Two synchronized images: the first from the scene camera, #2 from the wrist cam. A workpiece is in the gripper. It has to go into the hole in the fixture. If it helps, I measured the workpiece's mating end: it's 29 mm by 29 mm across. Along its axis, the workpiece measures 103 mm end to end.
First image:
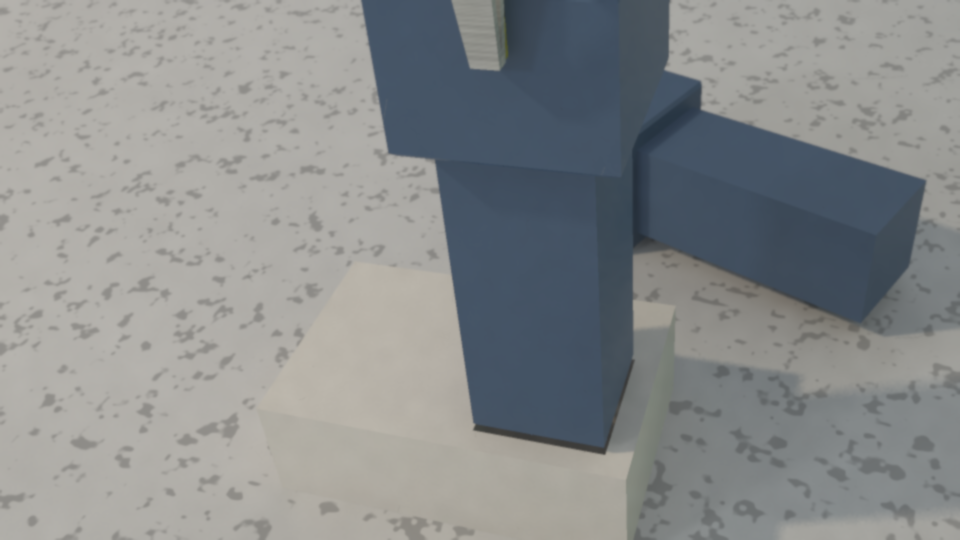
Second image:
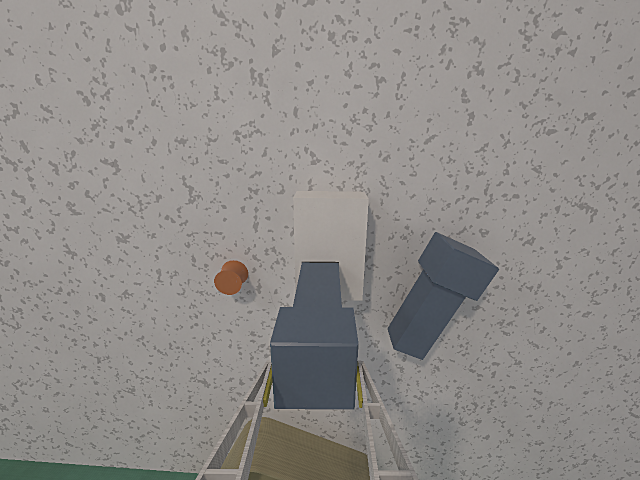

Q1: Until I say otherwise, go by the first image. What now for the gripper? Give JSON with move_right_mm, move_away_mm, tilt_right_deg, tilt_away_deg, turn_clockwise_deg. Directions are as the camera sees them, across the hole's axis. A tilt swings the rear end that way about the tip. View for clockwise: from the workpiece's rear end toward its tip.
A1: {"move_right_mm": 0.0, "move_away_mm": 0.0, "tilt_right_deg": 0, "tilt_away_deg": 0, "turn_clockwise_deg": 0}

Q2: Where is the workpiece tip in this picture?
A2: (555, 387)

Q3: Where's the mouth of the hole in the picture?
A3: (555, 394)

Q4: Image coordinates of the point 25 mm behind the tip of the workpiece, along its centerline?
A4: (549, 302)

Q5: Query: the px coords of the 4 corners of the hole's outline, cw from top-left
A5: (512, 340), (635, 359), (605, 455), (472, 430)

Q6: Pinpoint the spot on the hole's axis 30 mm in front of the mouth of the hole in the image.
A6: (548, 291)

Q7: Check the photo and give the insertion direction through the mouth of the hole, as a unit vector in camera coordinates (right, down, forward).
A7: [0.10, 0.78, 0.62]

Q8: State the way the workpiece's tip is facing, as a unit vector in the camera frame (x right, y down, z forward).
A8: [0.10, 0.78, 0.62]

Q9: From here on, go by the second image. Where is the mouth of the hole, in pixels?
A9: (320, 278)

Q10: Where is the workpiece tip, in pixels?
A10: (320, 279)

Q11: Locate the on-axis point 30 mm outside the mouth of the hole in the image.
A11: (319, 297)

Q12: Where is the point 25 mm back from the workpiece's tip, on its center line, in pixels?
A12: (319, 295)

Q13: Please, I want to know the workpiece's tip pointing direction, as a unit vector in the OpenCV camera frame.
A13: [0.00, -0.34, 0.94]

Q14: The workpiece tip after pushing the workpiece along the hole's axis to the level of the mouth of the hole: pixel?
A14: (320, 278)

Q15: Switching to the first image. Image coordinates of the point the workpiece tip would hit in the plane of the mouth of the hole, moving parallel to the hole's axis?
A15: (555, 394)
